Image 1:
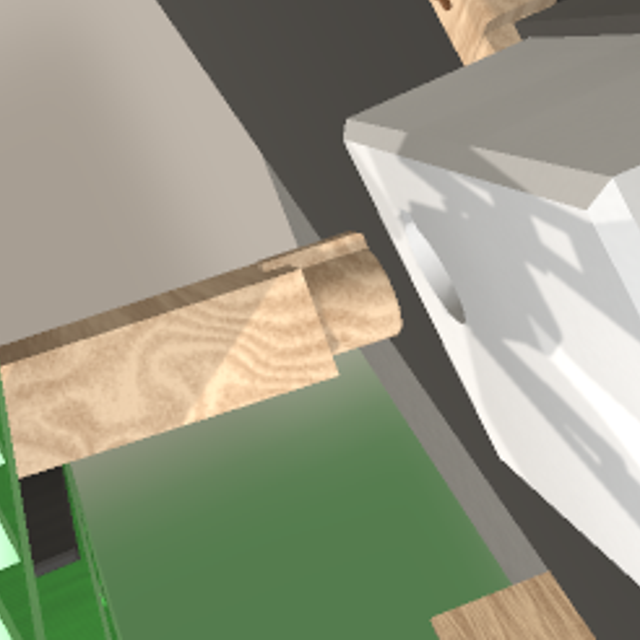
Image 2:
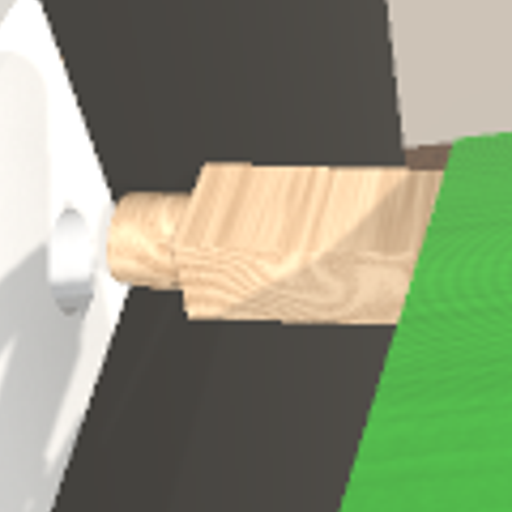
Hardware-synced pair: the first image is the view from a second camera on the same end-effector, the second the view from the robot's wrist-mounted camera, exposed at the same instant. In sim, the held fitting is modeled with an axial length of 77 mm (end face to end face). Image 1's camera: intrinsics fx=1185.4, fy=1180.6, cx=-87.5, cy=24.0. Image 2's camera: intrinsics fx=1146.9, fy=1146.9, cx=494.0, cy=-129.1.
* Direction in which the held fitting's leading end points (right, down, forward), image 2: [-1.00, -0.01, 0.07]
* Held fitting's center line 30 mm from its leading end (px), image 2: [359, 244]
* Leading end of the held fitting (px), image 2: [123, 236]
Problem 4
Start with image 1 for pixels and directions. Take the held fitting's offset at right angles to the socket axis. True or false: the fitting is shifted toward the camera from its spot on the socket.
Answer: False
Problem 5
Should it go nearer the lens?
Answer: Yes
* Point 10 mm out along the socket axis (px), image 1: [353, 307]
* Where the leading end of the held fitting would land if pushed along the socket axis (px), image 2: [78, 242]
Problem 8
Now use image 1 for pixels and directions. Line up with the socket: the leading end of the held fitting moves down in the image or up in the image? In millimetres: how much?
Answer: Down, 1 mm
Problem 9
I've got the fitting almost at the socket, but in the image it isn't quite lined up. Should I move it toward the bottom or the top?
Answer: bottom
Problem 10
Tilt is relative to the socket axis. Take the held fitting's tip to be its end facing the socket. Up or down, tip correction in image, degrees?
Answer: Up 5°
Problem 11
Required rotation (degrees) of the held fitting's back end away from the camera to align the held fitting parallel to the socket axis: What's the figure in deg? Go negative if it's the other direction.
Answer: 6
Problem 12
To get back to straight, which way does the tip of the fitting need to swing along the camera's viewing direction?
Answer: Toward the camera
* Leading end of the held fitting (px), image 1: [379, 288]
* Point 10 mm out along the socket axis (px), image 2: [149, 250]
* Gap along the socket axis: 6 mm
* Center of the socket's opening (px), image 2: [70, 260]
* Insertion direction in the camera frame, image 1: [0.90, -0.43, -0.10]
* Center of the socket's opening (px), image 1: [434, 273]
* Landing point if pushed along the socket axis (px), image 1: [426, 268]
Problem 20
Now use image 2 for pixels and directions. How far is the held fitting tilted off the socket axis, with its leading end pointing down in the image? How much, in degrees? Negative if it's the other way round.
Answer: -8
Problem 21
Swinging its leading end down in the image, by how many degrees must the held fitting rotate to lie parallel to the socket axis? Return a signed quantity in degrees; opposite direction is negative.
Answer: 8
